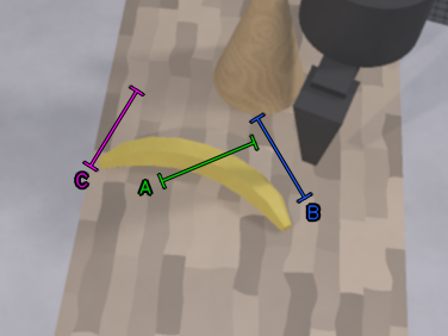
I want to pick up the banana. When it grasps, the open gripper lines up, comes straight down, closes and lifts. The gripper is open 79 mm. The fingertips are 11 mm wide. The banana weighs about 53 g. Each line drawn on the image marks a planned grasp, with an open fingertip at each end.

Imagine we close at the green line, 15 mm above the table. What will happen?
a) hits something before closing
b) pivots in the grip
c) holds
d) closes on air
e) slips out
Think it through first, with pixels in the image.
Open fingertips: (161, 181) and (254, 142)
Way in: clear.
The fingers overlap it by 8 mm from their tips.
They meet a corner or a slope.
That's too steep for friction to hold.
Answer: e
